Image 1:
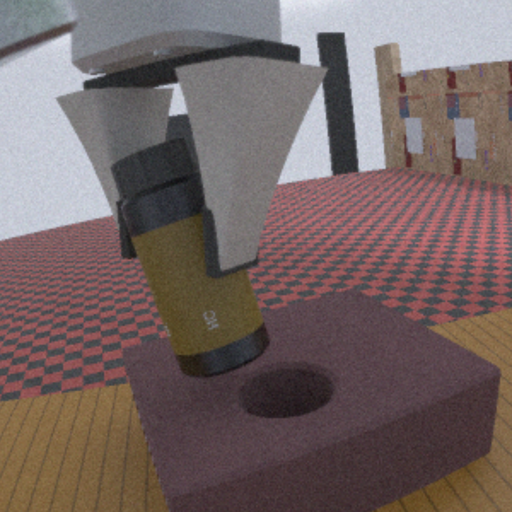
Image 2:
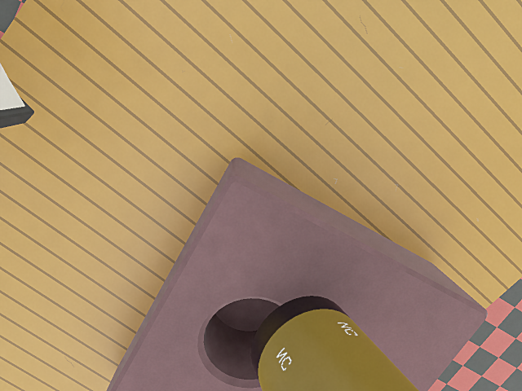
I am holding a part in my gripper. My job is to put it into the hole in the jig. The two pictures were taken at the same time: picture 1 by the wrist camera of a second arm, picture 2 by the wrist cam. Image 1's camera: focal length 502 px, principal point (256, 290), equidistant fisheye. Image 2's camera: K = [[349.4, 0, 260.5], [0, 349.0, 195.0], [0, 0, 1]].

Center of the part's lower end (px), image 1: (227, 359)
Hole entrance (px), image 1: (285, 387)
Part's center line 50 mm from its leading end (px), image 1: (178, 224)
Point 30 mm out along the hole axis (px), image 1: (276, 311)
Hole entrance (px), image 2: (251, 344)
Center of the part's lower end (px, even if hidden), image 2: (299, 339)
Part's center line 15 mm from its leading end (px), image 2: (320, 372)
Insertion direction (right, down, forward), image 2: [-0.05, -0.26, 0.96]
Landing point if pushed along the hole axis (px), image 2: (293, 314)
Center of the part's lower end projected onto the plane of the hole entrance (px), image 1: (232, 392)
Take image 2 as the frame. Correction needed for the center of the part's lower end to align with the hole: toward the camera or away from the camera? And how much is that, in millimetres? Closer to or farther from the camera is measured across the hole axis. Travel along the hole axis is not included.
Away, 10.0 mm
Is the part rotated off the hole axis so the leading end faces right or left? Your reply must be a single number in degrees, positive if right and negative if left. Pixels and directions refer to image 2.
-14.4
